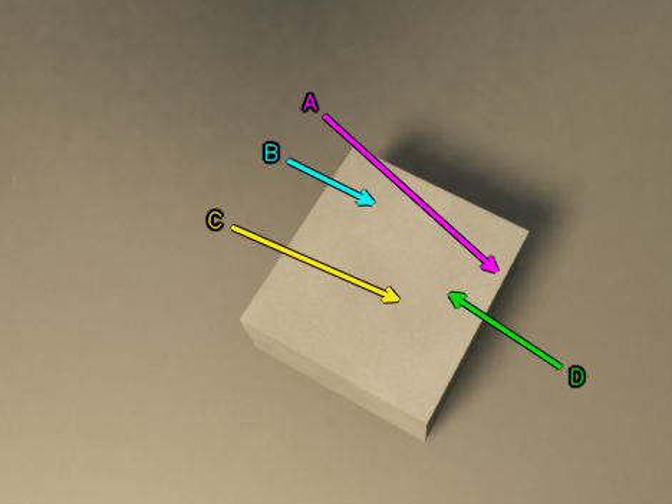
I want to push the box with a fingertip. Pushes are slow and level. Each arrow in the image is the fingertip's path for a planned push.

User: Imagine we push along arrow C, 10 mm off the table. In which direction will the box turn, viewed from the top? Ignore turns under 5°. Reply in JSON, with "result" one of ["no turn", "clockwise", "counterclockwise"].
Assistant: {"result": "no turn"}
